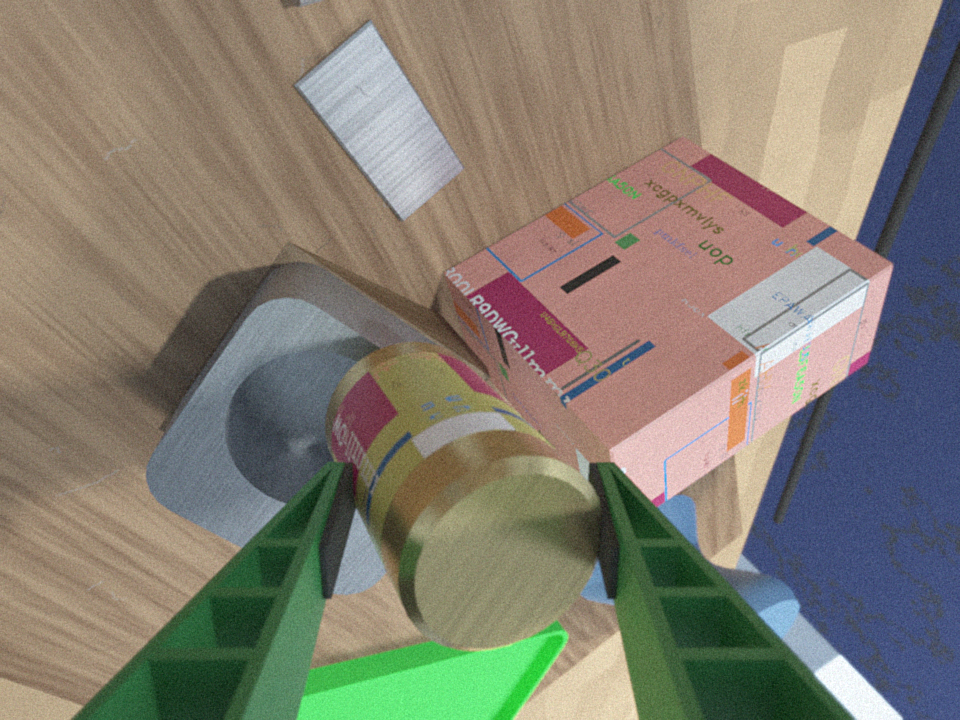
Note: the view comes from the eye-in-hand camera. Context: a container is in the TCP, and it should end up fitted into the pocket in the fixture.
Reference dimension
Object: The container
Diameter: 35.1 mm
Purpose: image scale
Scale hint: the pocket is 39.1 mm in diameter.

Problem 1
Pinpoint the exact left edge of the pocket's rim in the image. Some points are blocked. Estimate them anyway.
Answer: [224, 429]
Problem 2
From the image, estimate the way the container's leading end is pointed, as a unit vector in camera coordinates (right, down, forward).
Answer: [-0.37, -0.34, 0.87]
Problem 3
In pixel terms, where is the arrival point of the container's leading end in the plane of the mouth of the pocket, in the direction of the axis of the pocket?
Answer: [402, 404]
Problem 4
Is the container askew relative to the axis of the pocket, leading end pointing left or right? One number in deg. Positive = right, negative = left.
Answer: -15
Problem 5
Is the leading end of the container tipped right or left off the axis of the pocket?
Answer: left
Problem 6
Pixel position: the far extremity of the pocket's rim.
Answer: [313, 507]
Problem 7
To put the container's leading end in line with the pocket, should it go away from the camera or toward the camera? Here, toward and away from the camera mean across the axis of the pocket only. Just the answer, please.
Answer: away
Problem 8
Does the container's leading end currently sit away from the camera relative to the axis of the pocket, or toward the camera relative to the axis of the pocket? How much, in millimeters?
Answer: toward, 7.7 mm
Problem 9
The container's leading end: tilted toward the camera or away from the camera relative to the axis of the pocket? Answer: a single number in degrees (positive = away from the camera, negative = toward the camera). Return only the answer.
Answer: 2
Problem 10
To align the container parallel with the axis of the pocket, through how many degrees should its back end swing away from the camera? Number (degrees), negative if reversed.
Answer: 2
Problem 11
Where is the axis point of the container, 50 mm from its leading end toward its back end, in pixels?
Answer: [491, 536]
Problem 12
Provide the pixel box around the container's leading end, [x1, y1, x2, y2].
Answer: [332, 348, 469, 478]
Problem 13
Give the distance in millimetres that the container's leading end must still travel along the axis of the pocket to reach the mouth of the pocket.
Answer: 5.8 mm
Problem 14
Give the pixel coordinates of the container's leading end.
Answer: [403, 415]
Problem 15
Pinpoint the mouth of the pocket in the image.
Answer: [314, 432]
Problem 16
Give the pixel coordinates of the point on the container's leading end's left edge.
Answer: [332, 420]
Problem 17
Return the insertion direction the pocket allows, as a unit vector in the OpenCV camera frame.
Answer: [-0.12, -0.36, 0.92]
